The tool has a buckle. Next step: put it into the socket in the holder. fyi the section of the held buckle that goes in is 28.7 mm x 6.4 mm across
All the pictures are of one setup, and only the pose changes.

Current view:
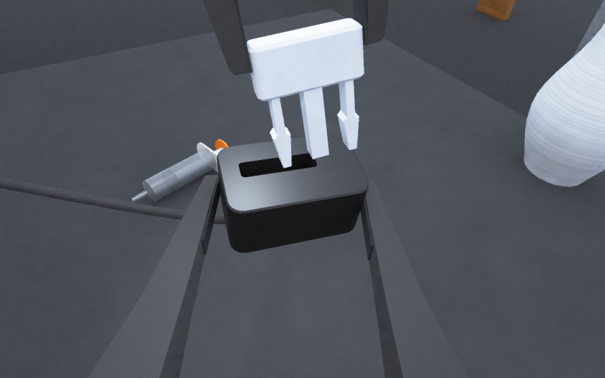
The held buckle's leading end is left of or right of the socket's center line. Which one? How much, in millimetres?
Right, 13.7 mm

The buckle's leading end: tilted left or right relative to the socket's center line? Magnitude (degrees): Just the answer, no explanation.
Right, 13.6°

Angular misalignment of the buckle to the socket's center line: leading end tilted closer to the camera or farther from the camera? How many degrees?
Closer, 11.2°

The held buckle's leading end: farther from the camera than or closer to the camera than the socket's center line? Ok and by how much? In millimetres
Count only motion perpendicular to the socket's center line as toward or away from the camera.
Closer, 9.2 mm

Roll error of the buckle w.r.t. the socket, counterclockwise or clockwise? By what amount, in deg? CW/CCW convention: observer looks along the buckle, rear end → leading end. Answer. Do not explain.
0.0°
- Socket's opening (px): [278, 164]
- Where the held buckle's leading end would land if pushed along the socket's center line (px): [312, 187]
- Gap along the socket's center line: 17.8 mm

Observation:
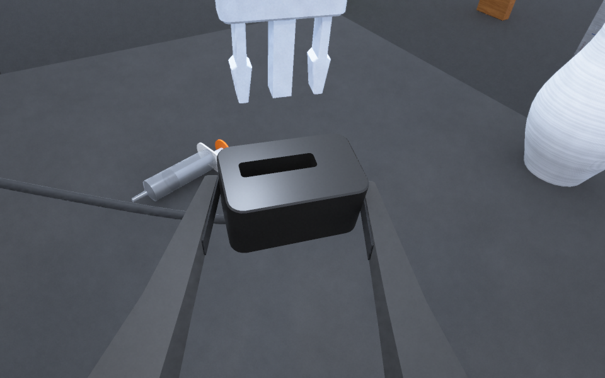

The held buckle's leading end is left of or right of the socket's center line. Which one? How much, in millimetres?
Left, 1.3 mm

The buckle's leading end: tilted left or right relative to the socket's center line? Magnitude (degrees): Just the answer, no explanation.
Right, 1.4°

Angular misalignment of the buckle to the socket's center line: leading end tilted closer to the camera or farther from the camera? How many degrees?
Closer, 0.3°

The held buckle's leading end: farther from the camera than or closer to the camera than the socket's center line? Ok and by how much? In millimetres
Closer, 5.3 mm

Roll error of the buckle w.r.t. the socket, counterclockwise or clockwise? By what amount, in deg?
0.0°
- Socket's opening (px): [278, 164]
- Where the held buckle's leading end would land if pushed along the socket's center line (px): [274, 174]
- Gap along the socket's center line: 37.9 mm

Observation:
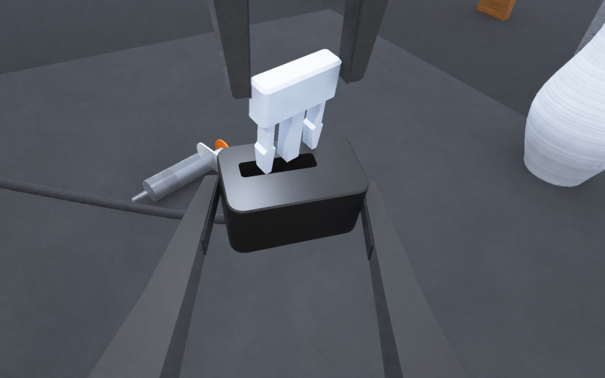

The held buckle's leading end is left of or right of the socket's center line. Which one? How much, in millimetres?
Right, 3.2 mm

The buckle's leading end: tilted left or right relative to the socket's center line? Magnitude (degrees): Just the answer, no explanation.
Left, 1.1°

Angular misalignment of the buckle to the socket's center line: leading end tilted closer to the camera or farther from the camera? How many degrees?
Farther, 1.2°

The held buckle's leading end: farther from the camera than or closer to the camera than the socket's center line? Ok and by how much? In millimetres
Farther, 4.7 mm

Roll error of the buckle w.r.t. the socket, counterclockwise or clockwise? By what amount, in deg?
Counterclockwise, 23.9°
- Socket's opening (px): [278, 164]
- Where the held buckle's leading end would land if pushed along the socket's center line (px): [287, 156]
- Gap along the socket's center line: 0.9 mm

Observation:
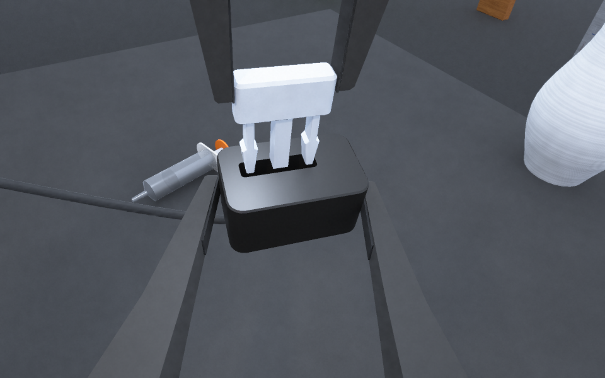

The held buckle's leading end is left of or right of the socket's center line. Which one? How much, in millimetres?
0.0 mm

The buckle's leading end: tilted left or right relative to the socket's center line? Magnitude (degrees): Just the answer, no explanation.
0.0°

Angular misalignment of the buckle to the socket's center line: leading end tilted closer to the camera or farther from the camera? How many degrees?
0.0°

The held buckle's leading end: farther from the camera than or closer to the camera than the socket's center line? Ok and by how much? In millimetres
0.0 mm

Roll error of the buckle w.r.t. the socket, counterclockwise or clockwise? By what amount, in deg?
0.0°
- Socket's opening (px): [278, 164]
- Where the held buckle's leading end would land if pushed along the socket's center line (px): [278, 164]
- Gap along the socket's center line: 1.2 mm
